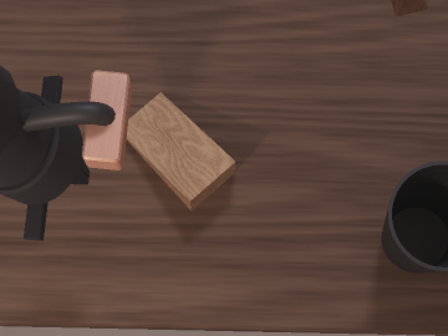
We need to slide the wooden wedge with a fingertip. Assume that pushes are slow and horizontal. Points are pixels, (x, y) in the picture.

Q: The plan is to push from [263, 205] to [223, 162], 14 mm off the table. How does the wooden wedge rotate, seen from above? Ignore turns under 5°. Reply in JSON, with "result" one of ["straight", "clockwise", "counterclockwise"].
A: {"result": "counterclockwise"}
